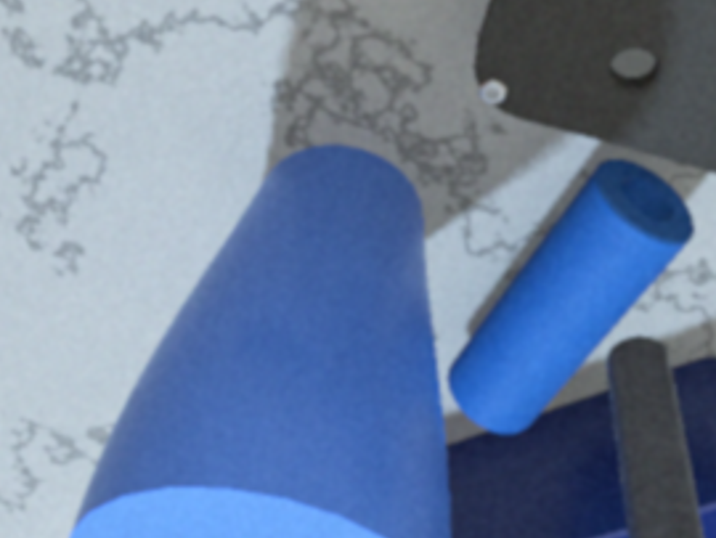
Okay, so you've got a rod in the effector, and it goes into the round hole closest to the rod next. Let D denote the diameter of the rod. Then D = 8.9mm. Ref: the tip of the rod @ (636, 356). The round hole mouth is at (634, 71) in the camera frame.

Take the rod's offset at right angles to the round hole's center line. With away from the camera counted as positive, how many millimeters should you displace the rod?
-3.5 mm
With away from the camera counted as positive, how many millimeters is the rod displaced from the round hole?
3.5 mm
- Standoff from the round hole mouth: 73.0 mm
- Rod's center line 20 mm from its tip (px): (653, 458)
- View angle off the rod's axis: 41 degrees
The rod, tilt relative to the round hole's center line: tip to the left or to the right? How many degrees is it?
4 degrees left
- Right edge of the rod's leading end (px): (661, 353)
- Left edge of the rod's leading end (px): (611, 359)
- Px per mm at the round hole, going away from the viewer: 4.4
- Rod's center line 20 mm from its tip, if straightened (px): (644, 467)
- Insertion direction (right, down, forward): [0.00, -0.76, 0.65]
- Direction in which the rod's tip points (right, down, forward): [-0.06, -0.69, 0.72]
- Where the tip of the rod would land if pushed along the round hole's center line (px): (616, 88)
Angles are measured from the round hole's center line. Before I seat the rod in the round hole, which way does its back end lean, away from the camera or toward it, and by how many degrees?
Toward the camera, by 5 degrees.
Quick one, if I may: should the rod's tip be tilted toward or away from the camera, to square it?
Toward
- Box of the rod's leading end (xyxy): [611, 336, 661, 374]
